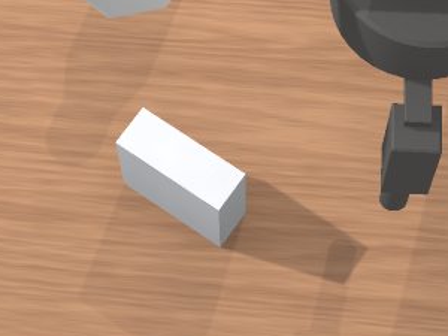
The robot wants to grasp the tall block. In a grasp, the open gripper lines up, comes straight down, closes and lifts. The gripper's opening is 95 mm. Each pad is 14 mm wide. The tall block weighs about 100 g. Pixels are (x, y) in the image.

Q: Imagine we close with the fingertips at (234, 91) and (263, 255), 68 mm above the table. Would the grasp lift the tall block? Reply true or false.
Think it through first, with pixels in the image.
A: Way in: clear.
Between the pads: nothing. They close 3 mm short of it.
Answer: false
